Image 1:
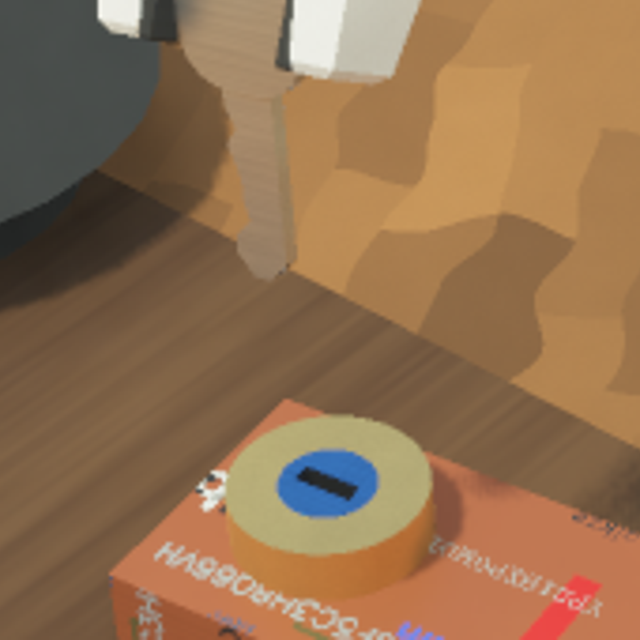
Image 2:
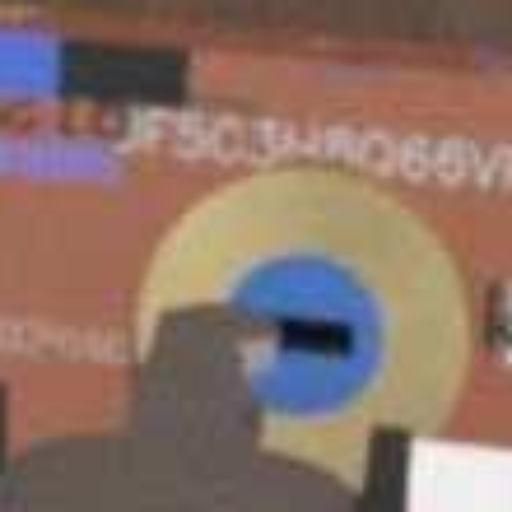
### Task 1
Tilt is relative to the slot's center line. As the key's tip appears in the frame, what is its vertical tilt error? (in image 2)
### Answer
Tip tilted up

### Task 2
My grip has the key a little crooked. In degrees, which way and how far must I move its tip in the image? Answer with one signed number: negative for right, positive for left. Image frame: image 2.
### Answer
-6°

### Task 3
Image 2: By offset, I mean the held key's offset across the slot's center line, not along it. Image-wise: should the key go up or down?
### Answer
Down

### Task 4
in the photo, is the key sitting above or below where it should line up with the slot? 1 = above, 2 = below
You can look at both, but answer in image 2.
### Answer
1
